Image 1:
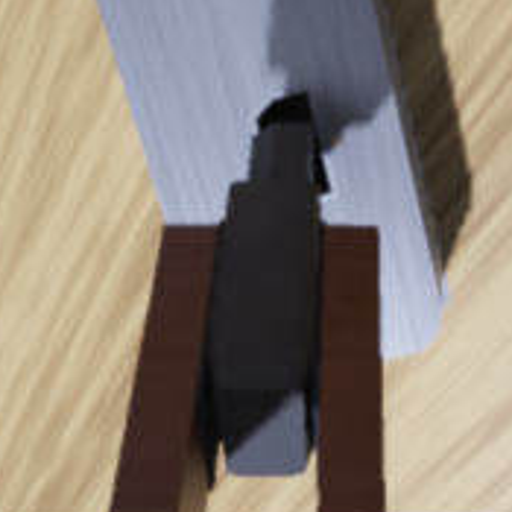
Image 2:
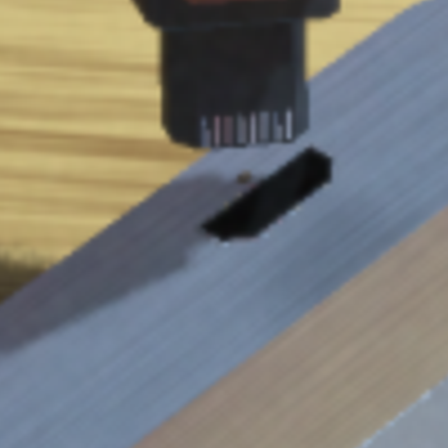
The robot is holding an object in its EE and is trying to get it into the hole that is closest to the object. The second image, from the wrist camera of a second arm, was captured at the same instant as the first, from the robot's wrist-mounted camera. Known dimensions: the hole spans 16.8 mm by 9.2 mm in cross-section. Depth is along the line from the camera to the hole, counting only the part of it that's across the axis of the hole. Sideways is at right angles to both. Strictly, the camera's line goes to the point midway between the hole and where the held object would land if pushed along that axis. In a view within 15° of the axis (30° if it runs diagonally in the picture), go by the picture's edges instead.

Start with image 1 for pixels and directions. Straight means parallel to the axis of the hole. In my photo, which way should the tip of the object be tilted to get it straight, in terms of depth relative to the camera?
Away from the camera
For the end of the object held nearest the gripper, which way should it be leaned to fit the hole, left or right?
left
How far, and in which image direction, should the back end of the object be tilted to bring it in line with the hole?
17° to the left
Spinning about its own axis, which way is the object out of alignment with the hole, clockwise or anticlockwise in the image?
It's out clockwise.
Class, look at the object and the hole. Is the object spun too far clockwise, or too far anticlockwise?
clockwise
